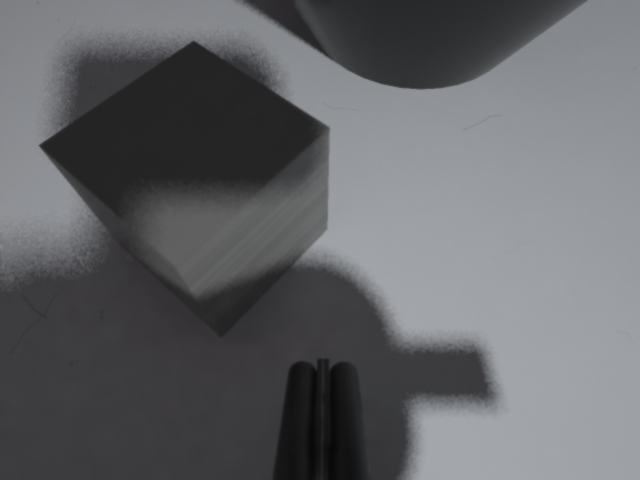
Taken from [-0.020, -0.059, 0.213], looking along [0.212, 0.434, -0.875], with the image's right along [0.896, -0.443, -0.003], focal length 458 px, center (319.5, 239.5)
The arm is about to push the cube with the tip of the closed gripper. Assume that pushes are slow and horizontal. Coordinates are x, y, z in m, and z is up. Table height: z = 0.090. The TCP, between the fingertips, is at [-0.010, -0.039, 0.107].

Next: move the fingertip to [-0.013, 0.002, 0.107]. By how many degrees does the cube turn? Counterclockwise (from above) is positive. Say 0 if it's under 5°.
0
